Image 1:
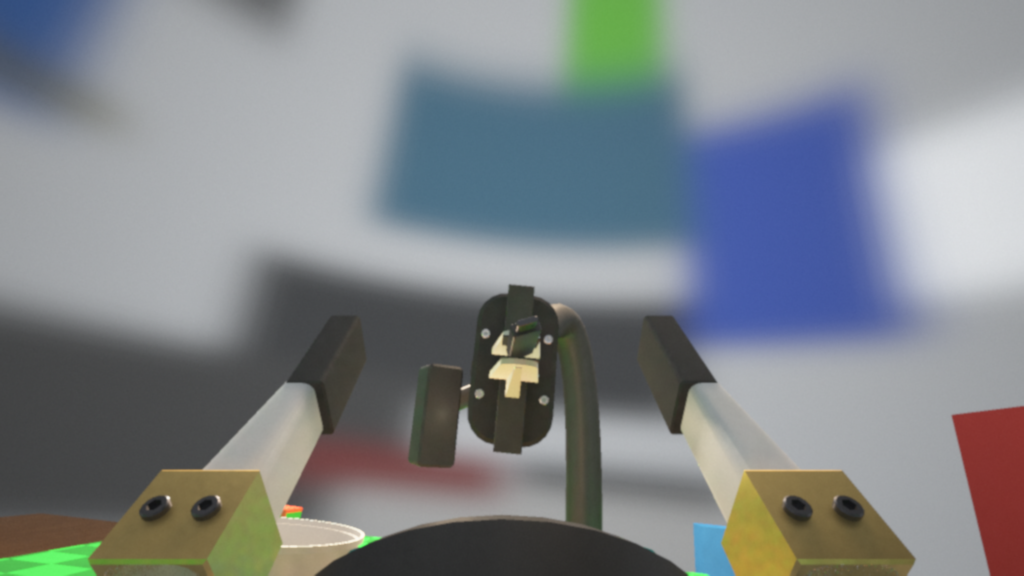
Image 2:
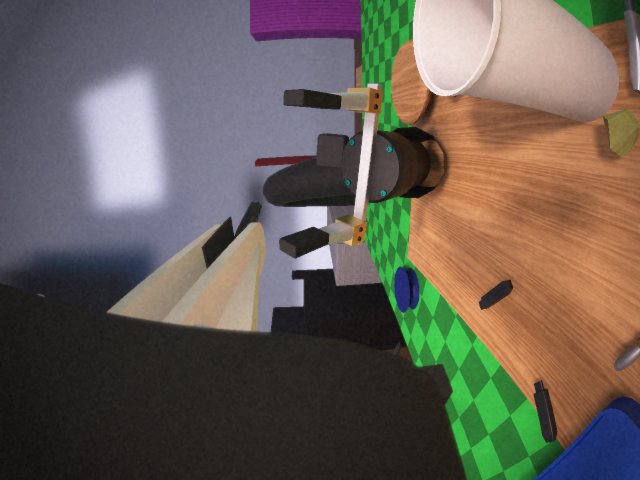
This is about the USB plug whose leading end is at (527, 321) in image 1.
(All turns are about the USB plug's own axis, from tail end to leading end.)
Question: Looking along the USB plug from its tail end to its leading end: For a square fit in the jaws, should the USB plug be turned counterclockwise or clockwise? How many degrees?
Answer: Counterclockwise, 22 degrees
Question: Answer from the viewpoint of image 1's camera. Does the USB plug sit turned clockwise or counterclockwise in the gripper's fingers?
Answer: Counterclockwise
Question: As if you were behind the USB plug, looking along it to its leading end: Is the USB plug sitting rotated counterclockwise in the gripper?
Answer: No
